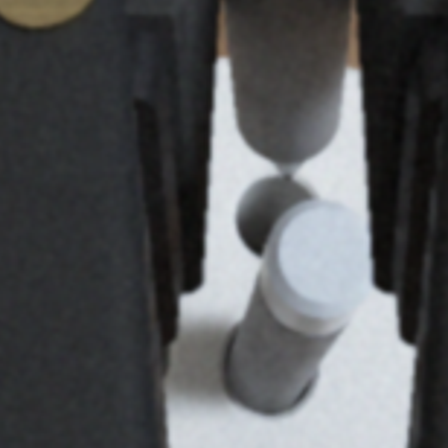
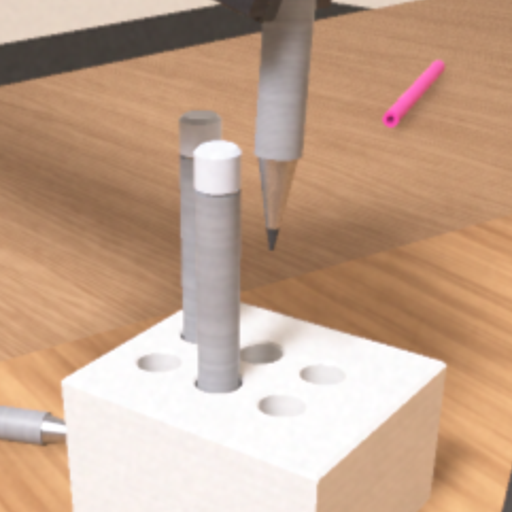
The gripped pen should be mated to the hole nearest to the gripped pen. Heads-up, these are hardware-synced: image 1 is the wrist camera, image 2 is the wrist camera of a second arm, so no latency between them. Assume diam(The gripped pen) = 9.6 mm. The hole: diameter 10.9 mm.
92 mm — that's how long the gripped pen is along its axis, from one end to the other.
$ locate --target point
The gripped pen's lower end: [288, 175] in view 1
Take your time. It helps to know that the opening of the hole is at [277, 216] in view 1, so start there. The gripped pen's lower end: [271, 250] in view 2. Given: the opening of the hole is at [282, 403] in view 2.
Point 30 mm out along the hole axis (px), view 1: [302, 141]
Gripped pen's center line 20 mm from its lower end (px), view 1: [288, 109]
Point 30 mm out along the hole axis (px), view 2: [286, 277]
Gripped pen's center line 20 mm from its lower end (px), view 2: [278, 152]
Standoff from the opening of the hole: 34.3 mm
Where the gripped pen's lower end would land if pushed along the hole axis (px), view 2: [267, 393]
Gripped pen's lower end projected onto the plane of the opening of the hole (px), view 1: [261, 256]
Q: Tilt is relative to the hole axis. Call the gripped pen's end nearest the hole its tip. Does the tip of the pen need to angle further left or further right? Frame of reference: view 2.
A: Further right
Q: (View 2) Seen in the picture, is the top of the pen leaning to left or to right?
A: right
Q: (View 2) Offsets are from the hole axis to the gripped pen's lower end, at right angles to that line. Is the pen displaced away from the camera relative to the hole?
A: Yes
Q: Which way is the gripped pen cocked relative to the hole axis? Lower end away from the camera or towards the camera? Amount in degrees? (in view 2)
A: 4.9 degrees towards
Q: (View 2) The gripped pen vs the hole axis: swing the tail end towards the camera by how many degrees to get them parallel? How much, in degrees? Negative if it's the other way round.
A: +4.9
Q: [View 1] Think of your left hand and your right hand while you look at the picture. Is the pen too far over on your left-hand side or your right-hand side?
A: It's too far over on the left-hand side.
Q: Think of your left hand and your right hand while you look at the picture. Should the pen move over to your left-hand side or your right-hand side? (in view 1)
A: It should move over to the right-hand side.
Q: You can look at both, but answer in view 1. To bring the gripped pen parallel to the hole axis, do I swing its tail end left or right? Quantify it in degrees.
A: 5.5 degrees right
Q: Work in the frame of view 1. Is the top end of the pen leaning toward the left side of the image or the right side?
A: Left side
